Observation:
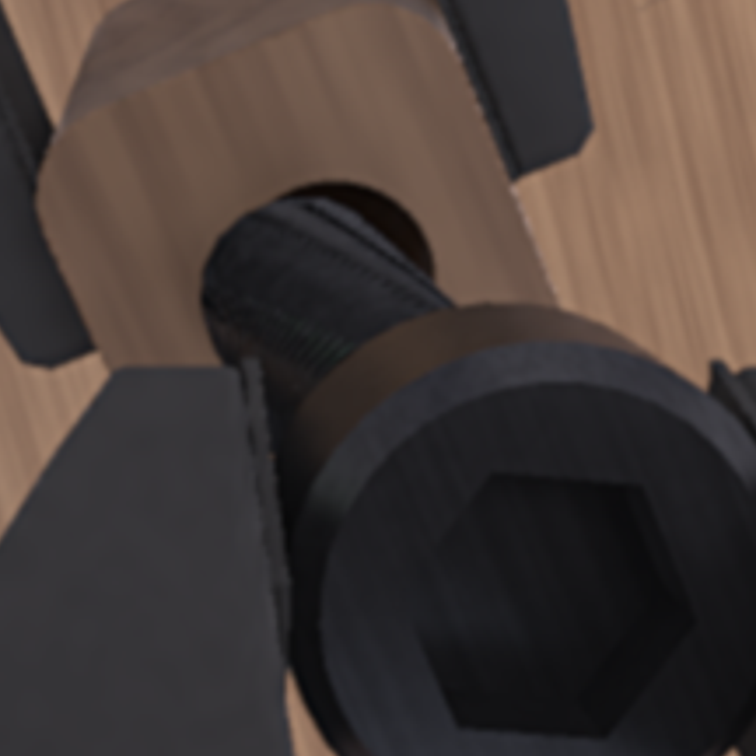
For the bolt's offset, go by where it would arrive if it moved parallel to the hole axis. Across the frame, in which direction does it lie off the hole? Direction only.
left
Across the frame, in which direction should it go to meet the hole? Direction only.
right
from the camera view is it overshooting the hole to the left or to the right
to the left
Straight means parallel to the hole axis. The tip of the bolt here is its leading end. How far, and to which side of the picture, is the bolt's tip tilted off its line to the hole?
7° to the left
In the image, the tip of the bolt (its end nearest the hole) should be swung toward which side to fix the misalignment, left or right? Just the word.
right
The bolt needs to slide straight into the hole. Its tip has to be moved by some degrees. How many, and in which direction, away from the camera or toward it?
6 degrees, toward the camera.
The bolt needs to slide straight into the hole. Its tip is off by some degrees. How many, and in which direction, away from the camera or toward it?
6 degrees, away from the camera.
